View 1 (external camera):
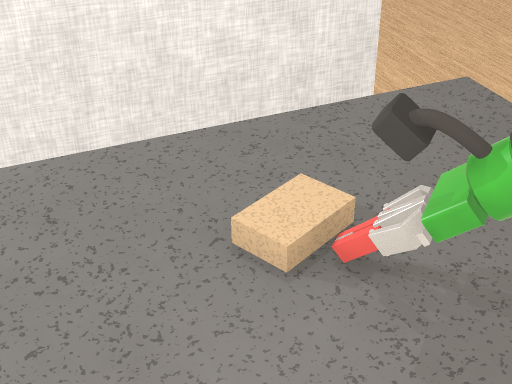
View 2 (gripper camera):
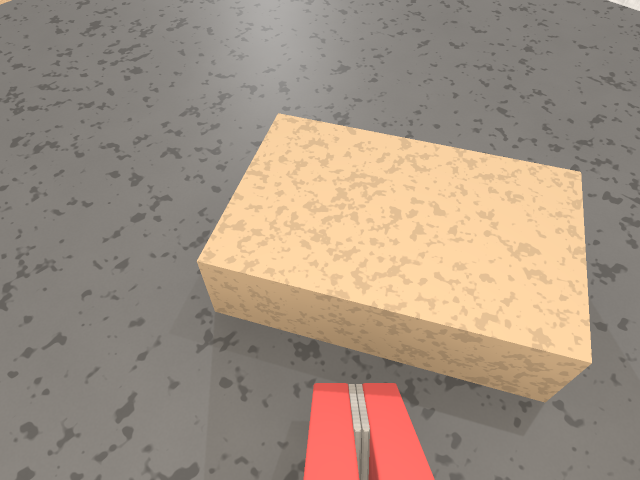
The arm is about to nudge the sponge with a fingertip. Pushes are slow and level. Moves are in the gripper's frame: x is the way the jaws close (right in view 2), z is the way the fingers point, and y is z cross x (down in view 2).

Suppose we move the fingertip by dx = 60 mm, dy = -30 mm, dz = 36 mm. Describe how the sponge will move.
It slides, and turns counterclockwise by about 35° (seen from above).

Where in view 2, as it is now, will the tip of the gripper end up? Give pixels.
(527, 273)

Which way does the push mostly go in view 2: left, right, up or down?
right

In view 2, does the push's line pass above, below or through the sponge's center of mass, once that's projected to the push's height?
Below it
